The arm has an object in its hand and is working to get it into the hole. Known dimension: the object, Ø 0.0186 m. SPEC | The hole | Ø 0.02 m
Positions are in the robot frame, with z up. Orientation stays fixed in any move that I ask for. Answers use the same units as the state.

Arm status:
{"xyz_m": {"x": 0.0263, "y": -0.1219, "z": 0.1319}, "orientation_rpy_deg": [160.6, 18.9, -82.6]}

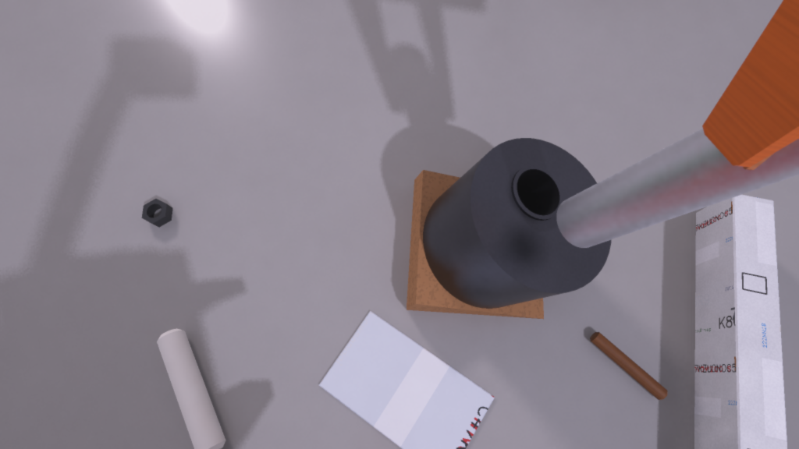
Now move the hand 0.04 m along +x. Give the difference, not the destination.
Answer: {"x": 0.0400, "y": 0.0000, "z": 0.0000}
